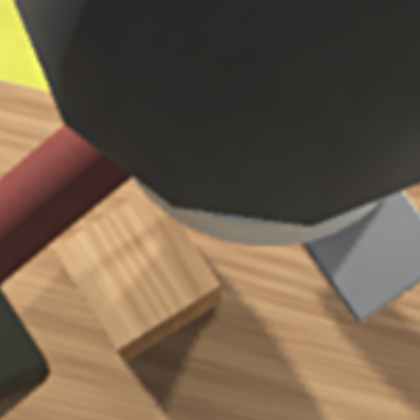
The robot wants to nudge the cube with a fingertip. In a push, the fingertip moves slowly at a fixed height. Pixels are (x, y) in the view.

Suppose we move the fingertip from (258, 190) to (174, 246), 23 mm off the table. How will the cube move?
It slides along with almost no turn.
